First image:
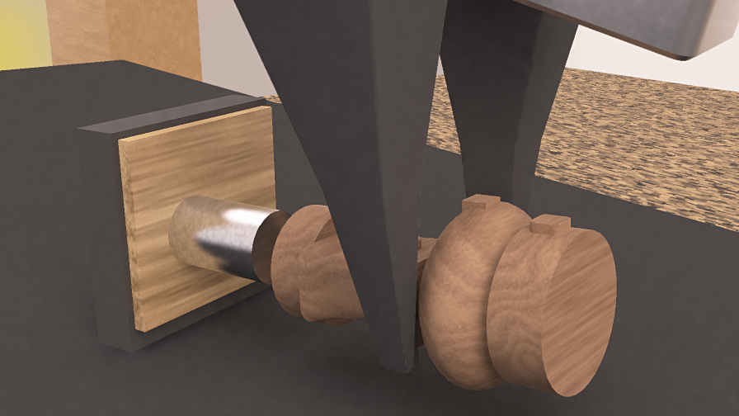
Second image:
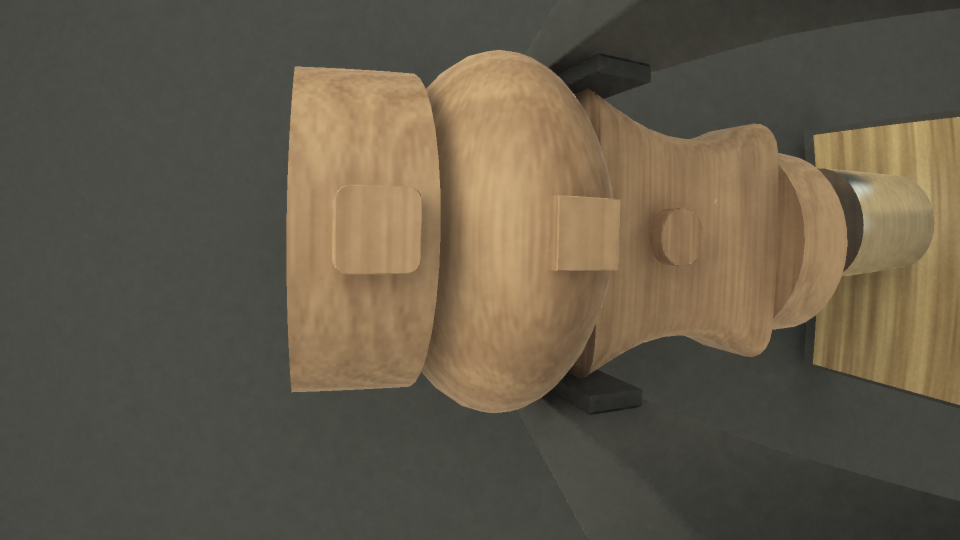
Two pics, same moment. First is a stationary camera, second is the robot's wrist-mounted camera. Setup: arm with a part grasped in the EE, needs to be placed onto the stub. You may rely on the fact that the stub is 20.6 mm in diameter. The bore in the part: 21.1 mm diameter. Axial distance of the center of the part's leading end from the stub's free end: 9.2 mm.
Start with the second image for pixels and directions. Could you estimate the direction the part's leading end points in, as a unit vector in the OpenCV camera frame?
[0.94, -0.01, 0.33]
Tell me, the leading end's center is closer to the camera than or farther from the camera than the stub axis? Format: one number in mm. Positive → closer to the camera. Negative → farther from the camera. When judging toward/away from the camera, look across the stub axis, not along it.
-3.4
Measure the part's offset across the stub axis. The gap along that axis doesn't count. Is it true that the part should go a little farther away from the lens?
No
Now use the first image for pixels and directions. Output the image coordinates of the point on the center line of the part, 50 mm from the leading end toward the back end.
(464, 290)
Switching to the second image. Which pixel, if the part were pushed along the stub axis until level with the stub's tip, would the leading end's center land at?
(807, 239)
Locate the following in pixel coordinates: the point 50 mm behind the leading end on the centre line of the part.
(530, 232)
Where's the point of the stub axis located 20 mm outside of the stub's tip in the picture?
(749, 225)
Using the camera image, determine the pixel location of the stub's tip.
(820, 223)
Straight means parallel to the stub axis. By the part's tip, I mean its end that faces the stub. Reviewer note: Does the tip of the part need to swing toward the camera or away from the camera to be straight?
The tip needs to swing 3.4° toward the camera.
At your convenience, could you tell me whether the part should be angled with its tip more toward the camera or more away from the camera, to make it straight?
Toward
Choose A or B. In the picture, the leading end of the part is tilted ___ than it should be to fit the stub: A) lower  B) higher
A
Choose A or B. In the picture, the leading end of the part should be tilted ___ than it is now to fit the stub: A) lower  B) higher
B
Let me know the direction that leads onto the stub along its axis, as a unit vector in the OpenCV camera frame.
[0.96, -0.07, 0.27]
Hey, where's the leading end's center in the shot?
(777, 241)
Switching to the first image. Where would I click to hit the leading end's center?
(309, 261)
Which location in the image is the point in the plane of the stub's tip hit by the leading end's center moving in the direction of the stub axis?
(283, 255)
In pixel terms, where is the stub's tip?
(276, 247)
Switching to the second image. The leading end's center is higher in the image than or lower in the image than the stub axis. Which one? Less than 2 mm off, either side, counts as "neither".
Lower
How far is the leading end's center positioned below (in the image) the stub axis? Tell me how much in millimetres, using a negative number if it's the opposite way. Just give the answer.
+2.9
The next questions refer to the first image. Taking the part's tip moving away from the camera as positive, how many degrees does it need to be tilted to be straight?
-4.9°
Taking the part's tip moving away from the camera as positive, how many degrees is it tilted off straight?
4.9°
